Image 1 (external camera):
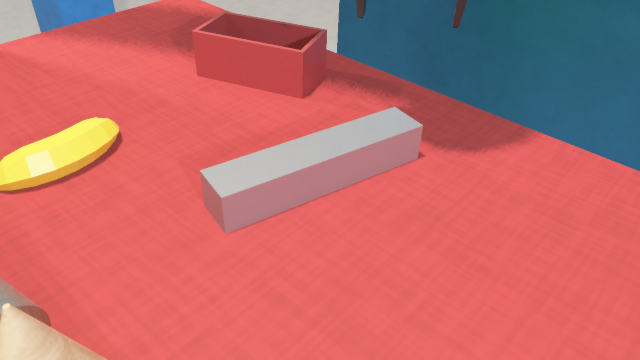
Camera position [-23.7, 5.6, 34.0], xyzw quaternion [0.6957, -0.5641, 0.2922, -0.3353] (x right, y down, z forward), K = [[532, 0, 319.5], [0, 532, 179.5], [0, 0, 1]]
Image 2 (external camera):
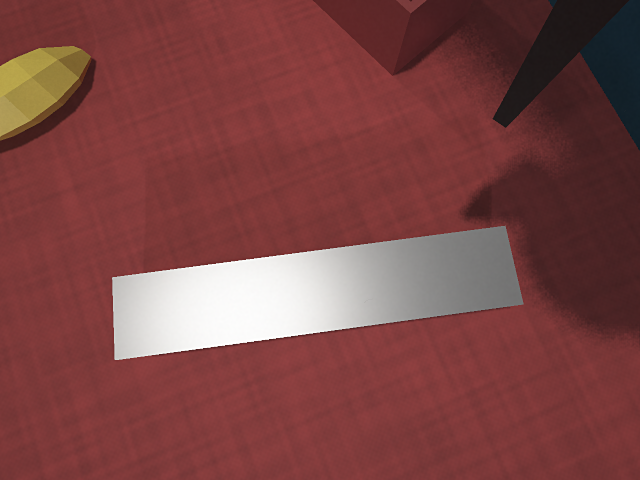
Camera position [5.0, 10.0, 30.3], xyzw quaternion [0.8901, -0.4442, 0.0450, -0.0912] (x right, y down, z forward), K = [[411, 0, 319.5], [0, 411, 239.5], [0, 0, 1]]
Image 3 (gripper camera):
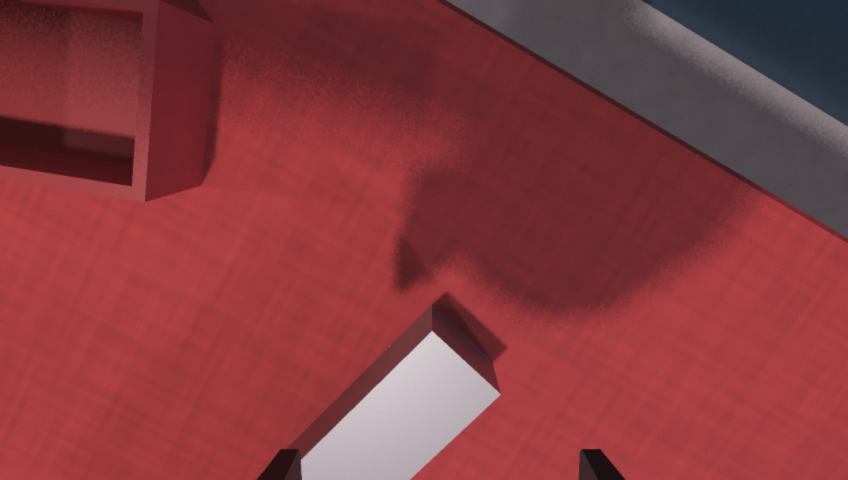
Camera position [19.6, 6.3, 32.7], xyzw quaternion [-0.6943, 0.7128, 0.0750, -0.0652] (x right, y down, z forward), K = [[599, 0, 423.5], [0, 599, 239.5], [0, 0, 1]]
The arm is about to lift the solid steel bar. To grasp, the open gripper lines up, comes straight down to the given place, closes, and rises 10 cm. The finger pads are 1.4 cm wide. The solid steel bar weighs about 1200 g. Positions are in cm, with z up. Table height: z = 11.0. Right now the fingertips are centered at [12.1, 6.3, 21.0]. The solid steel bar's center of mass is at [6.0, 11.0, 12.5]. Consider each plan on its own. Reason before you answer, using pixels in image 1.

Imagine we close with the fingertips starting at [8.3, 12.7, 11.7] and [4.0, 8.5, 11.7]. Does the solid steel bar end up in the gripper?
Open fingertips: [301, 151] and [348, 195]
Their height above the table: 0.7 cm
Way in: clear.
The fingers overlap it by 2.2 cm from their tips.
Width at the pads: 3.1 cm
Once gripped, the pads press on it head-on.
Weight: about 1200 g
Center of mass: [318, 163], 0.3 cm horizontally from the middle of where it's gripped
The pads can hold that.
Answer: Yes

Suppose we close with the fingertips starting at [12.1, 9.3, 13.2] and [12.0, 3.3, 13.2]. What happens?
Open fingertips: [356, 114] and [434, 124]
Their height above the table: 2.2 cm
Way in: clear.
The fingers overlap it by 0.7 cm from their tips.
They meet a corner or a slope.
That's too steep for friction to hold.
Answer: It slips out as the fingers close.
